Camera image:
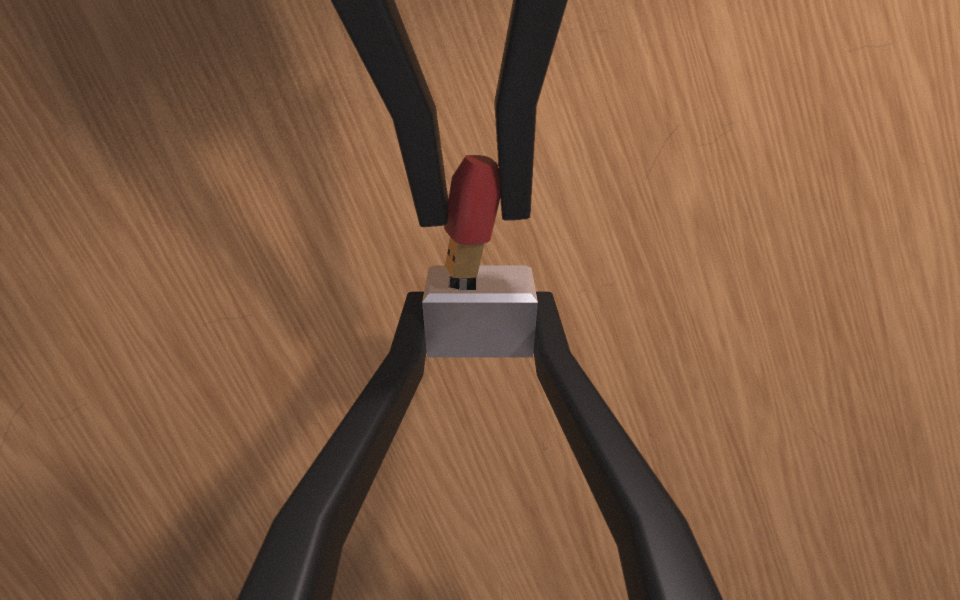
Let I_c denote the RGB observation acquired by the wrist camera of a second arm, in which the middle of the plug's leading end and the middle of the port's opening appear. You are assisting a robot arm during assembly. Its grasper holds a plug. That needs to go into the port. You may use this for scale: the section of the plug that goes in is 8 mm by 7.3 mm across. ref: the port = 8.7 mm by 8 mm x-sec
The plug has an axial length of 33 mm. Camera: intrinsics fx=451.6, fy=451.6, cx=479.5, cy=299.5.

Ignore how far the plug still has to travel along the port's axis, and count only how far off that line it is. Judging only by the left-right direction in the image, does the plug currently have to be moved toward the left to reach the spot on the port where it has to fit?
No
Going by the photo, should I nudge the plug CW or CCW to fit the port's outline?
Nudge it 26° CW.
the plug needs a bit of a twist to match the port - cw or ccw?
cw
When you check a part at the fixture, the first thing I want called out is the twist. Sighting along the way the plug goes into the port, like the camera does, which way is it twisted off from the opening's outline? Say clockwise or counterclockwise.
counterclockwise
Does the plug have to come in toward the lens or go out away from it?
out
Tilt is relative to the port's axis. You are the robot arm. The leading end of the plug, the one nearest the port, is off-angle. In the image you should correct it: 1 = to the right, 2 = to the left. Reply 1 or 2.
1
